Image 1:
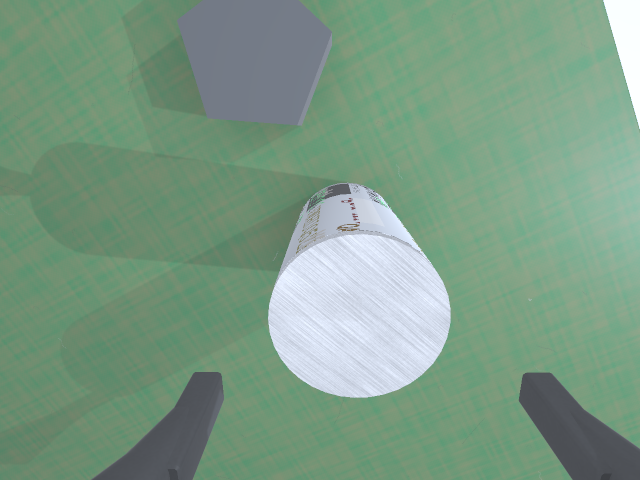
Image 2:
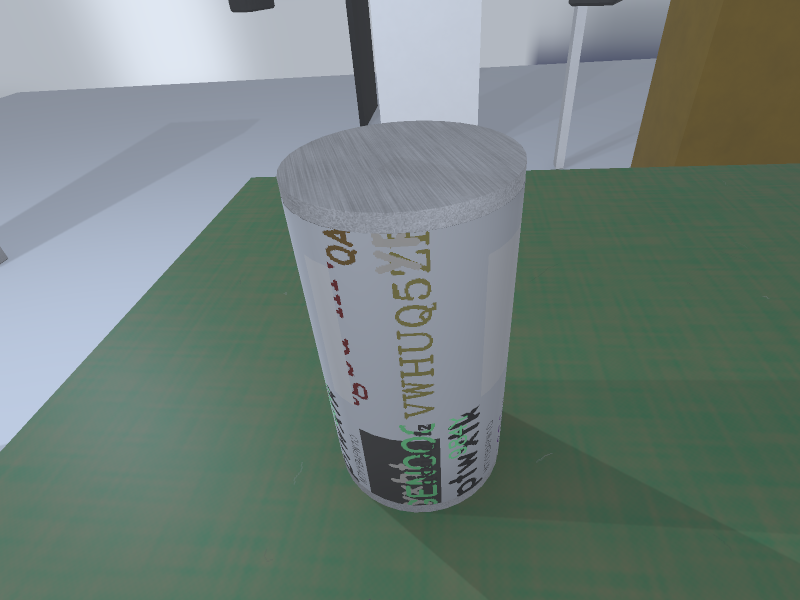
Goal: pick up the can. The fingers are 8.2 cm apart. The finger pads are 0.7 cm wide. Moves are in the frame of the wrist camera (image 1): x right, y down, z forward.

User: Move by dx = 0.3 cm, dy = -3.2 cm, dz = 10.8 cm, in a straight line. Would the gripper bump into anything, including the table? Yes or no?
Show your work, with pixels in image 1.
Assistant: Path of the gripper's tip: (369, 386) to (350, 254)
Height above the table: 15.6 cm to 4.4 cm
After 9.1 cm, the body of the gripper hits the can at (268, 318).
Answer: Yes
